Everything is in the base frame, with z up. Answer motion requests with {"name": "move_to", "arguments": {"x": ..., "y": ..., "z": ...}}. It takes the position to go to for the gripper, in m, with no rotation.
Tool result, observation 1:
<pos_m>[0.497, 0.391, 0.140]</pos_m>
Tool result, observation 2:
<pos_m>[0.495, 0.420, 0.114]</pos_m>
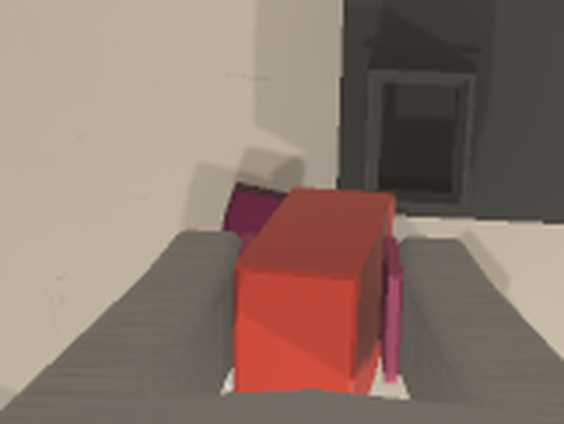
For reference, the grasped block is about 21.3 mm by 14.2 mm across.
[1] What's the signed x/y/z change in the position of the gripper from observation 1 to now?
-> [-0.002, 0.029, -0.026]

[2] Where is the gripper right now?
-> [0.495, 0.420, 0.114]
